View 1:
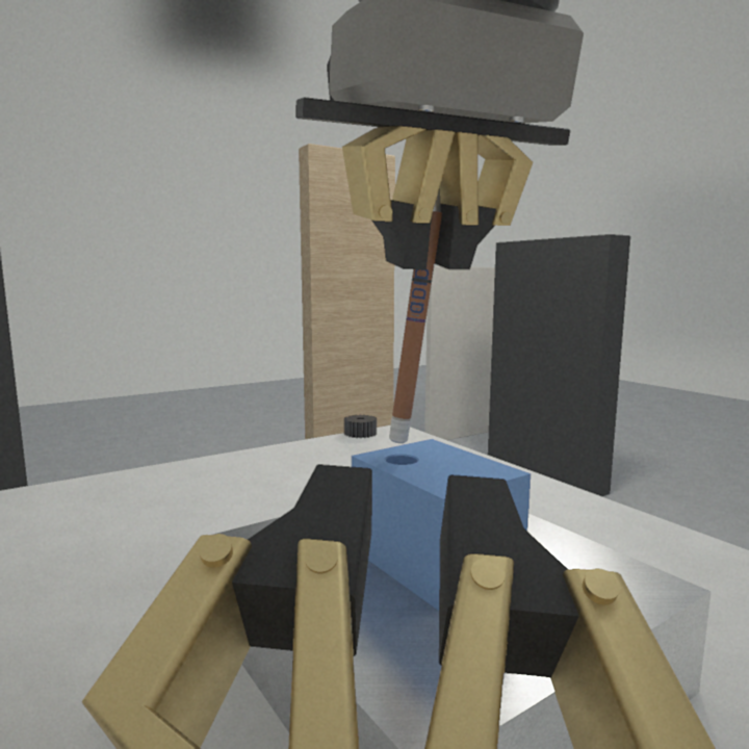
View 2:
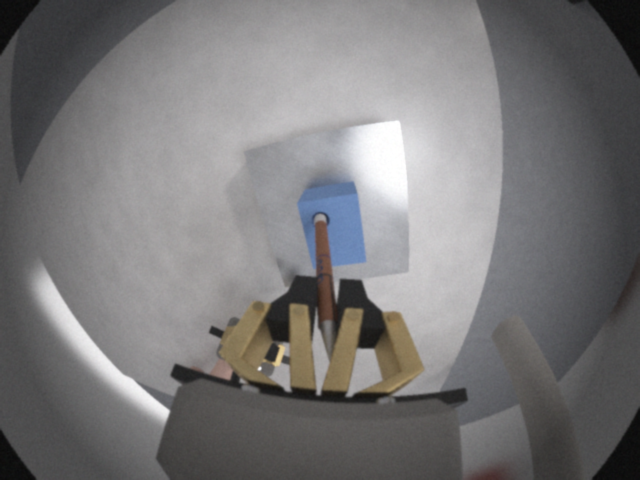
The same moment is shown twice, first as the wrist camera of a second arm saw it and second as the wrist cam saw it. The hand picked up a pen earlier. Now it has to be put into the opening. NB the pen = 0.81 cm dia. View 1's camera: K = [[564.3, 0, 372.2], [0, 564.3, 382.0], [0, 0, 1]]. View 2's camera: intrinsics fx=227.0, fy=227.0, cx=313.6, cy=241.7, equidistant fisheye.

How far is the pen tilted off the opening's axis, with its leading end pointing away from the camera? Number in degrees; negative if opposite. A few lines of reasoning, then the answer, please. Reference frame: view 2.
If it were straight, the pen would be seen about 22° from end-on
It's seen about 26° from end-on
Its rear end leans 26 - 22 = 4° farther from the camera, so its leading end points closer to the camera
=> -4

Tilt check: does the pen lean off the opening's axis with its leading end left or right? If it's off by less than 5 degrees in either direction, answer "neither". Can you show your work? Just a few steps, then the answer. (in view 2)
Leading end at (320, 218)
50 mm back along its center line: (323, 259)
If it were straight, that would be at (312, 253)
The difference has a component of 11.6 px right
At about 1.91 px/mm, that's 11.6 / 1.91 = 6.1 mm
Its rear end leans asin(6.1 / 50) = 7° that way, so its leading end points left
=> left

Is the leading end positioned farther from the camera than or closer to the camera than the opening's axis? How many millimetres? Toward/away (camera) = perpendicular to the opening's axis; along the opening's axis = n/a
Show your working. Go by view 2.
View 2: leading end at (320, 218), opening at (320, 220)
View 1: leading end at (398, 441), opening at (401, 459)
Let g be the gap along the axis, d the offset away from view 2's camera, and s the offset to the right in view 2
s ≈ -0.5 mm
In view 2 it looks -1.3 mm out along the axis: 0.38 g + 0.93 d = -1.3
In view 1 it looks 7.5 mm out along the axis: 0.95 g - 0.3 d + 0.08 s = 7.5
Solving: g = 6.6 mm, d = -4.1 mm
=> closer, 4.1 mm

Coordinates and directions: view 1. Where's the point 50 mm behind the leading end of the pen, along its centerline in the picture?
(415, 322)

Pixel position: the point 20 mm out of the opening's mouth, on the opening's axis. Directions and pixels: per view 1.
(402, 412)

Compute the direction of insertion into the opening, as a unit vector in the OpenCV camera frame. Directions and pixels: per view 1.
[0.00, 0.98, 0.18]

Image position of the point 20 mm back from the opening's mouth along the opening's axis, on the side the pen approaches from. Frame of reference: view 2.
(318, 231)

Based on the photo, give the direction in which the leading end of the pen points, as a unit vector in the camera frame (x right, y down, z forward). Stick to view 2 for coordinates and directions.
[-0.01, -0.52, 0.85]

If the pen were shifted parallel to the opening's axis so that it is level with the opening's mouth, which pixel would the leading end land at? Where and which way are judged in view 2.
(320, 215)

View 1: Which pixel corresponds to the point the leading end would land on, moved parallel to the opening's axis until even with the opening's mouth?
(397, 456)

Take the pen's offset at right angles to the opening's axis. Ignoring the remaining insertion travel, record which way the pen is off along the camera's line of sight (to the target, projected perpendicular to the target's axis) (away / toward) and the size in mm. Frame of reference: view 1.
Away, 3.8 mm
